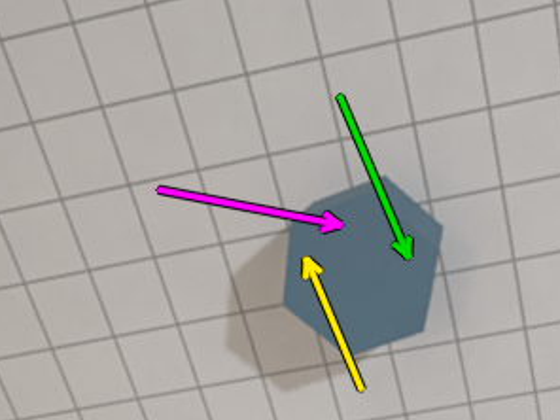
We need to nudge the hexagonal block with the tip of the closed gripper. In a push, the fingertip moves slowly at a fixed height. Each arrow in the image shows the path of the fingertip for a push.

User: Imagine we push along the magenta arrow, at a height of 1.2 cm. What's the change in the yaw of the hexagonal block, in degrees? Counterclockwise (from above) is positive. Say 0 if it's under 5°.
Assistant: -7

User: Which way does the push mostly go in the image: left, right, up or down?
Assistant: right

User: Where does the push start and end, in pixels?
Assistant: From [159, 189] to [339, 224]
